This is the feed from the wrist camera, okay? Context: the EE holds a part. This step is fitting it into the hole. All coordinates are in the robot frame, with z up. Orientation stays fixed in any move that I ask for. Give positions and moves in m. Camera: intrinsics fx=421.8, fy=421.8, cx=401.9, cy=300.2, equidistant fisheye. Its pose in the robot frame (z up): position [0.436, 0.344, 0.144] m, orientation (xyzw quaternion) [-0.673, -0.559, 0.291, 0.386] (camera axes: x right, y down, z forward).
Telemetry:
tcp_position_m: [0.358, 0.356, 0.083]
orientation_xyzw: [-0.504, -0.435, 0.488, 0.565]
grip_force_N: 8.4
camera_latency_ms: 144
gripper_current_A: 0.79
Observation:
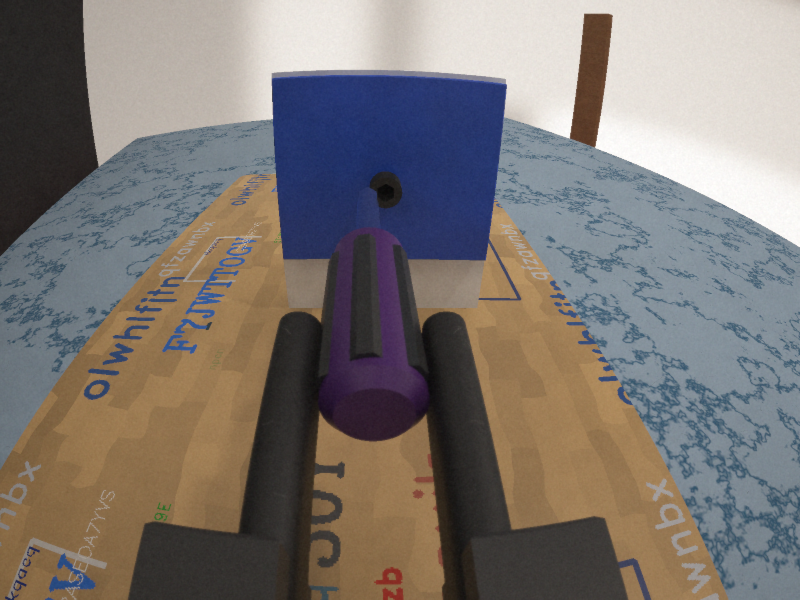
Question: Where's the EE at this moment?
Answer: [0.358, 0.356, 0.083]

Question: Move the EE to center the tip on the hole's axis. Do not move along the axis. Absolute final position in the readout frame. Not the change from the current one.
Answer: [0.359, 0.364, 0.077]
